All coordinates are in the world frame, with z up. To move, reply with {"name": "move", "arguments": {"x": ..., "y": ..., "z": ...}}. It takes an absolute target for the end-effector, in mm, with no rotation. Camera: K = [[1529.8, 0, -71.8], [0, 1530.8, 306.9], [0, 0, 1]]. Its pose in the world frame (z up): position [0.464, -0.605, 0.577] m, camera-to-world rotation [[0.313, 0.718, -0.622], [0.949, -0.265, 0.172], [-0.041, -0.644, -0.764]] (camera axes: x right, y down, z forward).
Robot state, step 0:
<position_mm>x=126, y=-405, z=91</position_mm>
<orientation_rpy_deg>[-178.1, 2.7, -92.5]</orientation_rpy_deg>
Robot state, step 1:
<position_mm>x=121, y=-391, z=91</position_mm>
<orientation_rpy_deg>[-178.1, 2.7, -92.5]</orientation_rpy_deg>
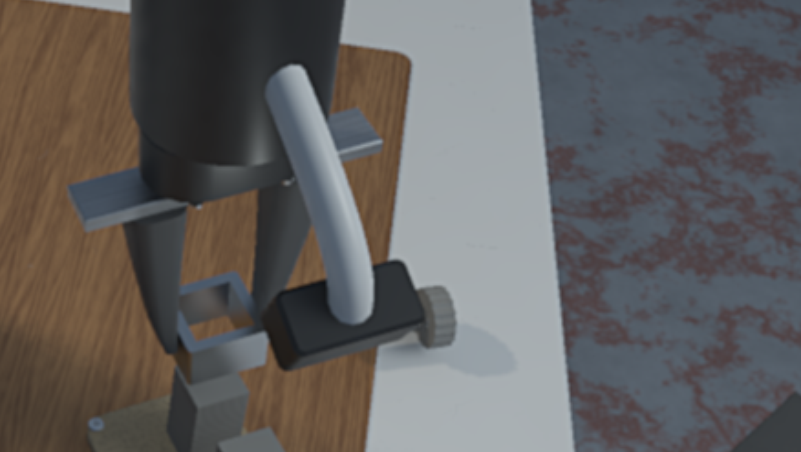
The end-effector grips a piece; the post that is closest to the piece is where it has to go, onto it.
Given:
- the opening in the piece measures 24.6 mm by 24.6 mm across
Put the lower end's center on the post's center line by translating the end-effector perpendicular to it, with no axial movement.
{"name": "move", "arguments": {"x": 124, "y": -390, "z": 91}}

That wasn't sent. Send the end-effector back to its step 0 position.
{"name": "move", "arguments": {"x": 126, "y": -405, "z": 91}}

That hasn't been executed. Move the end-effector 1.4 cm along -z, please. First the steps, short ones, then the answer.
Now at x=121, y=-391, z=91
Move by x=0, y=0, z=-14
x: 121 + 0 = 121
y: -391 + 0 = -391
z: 91 - 14 = 77
Answer: {"name": "move", "arguments": {"x": 121, "y": -391, "z": 77}}
